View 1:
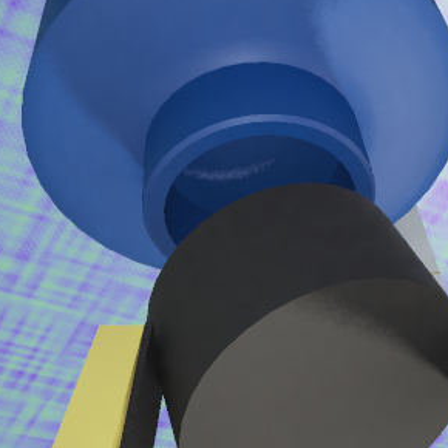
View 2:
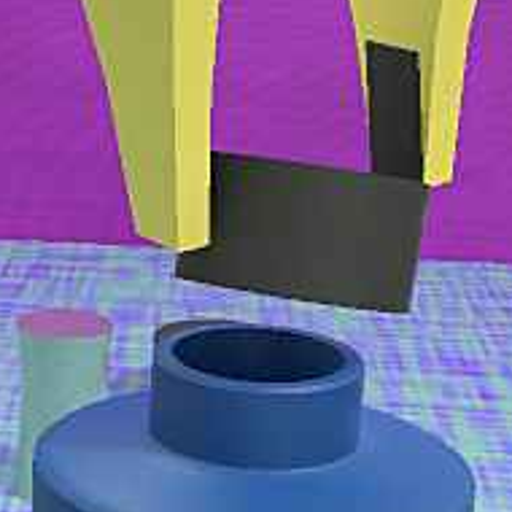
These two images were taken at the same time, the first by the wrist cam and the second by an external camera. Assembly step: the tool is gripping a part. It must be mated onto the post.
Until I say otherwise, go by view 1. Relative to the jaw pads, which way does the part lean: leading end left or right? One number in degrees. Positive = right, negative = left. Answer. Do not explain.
-20
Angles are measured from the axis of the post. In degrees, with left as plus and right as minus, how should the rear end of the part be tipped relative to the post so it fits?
+13°
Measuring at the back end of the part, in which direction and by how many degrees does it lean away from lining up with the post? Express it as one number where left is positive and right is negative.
-13°
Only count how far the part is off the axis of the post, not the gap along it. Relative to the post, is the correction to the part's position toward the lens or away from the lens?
Toward the lens
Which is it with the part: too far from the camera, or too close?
Too far from the camera, 7 mm.
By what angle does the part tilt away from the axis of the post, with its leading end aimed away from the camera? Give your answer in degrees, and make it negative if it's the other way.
8
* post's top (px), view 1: [261, 210]
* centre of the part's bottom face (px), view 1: [280, 296]
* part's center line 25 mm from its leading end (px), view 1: [332, 401]
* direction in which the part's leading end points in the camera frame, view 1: [-0.35, -0.43, 0.83]
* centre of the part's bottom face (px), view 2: [289, 294]
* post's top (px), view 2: [258, 354]
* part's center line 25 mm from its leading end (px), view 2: [310, 173]
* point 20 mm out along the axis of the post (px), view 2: [264, 262]
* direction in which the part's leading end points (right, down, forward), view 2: [-0.15, 0.99, 0.08]
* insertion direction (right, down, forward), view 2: [-0.01, 0.95, 0.30]
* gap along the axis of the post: 15 mm
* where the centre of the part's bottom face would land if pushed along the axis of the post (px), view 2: [284, 363]
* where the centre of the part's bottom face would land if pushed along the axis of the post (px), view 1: [272, 236]
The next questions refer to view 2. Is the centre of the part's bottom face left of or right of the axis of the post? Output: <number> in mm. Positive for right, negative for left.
6
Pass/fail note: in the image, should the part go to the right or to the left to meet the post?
To the left
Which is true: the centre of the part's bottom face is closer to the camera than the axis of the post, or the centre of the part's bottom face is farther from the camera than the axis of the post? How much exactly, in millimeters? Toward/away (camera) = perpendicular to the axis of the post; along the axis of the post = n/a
closer, 5 mm
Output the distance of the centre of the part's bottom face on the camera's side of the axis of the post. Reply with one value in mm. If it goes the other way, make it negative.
5
